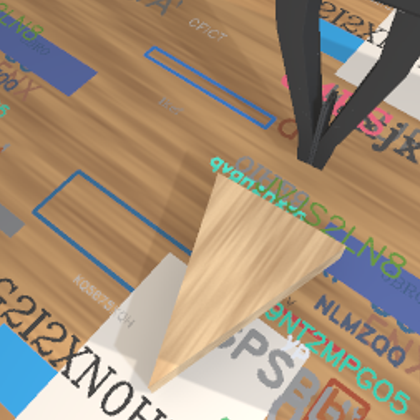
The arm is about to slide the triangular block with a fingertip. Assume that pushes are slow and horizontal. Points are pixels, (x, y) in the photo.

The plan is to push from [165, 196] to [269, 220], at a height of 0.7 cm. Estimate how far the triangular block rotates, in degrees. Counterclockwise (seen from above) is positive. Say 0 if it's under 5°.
-40
